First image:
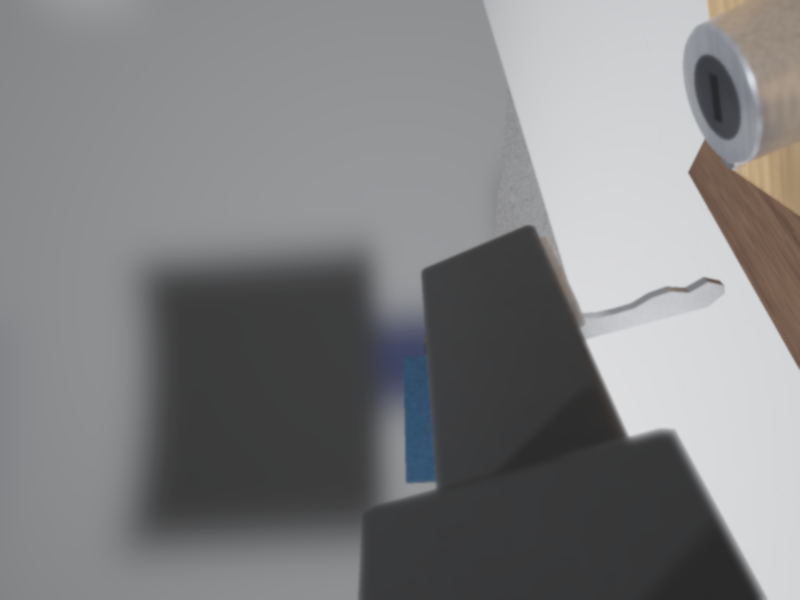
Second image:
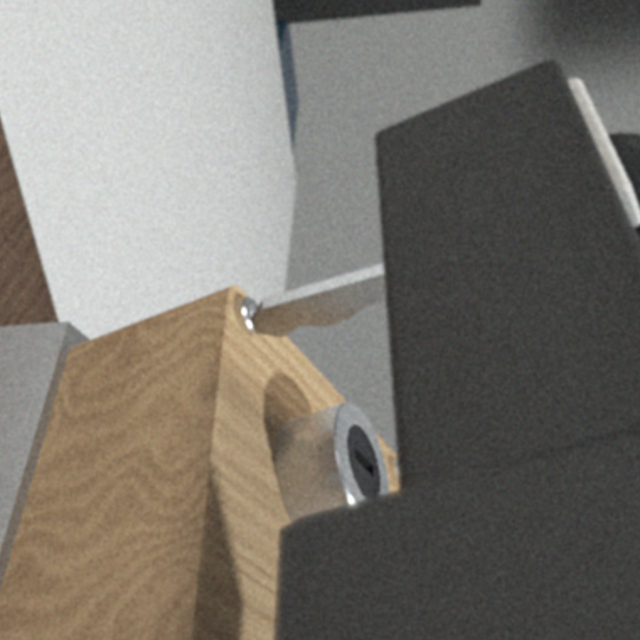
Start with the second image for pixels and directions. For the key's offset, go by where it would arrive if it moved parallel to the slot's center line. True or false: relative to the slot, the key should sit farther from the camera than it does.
True
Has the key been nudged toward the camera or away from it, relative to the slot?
Toward it
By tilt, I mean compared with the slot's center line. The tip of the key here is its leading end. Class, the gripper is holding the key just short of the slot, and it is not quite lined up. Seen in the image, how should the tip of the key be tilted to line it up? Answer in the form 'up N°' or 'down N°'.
down 3°
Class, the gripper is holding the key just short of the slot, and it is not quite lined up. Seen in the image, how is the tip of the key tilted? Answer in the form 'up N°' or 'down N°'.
up 3°
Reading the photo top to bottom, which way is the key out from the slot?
Toward the top
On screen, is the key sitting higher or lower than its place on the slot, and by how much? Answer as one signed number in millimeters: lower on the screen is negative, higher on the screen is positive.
+25.0 mm
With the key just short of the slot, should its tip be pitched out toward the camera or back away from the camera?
Back away from the camera
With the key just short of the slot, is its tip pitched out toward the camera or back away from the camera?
Out toward the camera
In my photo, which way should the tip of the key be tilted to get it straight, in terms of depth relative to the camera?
Away from the camera
